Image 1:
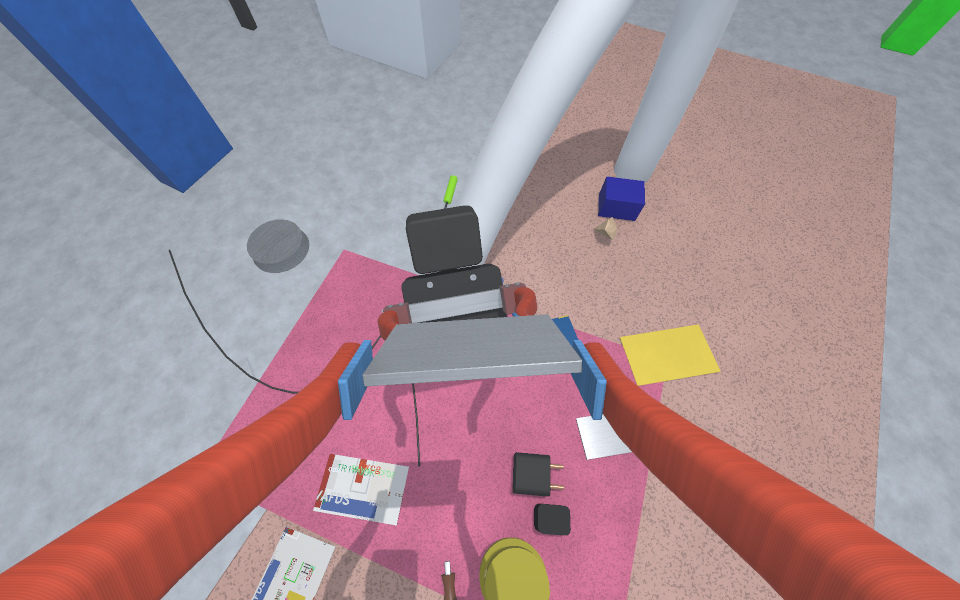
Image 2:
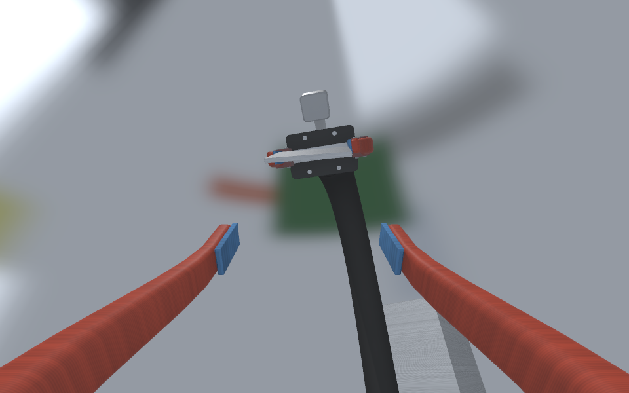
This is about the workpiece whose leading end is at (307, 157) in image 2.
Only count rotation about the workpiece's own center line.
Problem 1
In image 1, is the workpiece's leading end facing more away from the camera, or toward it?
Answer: Away
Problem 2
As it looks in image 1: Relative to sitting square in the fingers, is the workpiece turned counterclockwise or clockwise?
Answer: Counterclockwise
